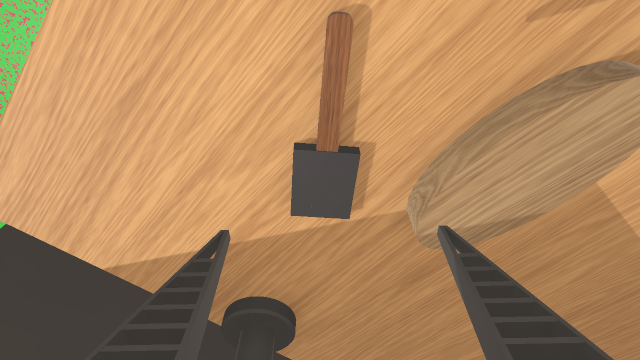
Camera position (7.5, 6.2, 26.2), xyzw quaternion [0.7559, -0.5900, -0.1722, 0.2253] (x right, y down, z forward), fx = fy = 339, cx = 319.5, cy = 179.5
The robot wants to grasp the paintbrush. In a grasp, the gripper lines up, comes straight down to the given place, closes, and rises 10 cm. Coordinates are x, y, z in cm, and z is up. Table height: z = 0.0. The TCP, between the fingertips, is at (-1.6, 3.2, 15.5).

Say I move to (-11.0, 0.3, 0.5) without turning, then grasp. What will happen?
It's held firmly, and lifts cleanly.
